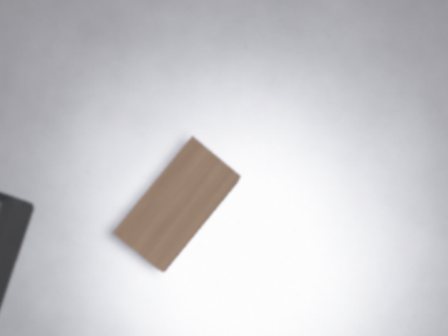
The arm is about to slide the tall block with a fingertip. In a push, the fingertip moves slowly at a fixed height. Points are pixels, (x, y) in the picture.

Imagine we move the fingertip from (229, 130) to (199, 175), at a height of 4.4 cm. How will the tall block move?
It slides along with almost no turn.
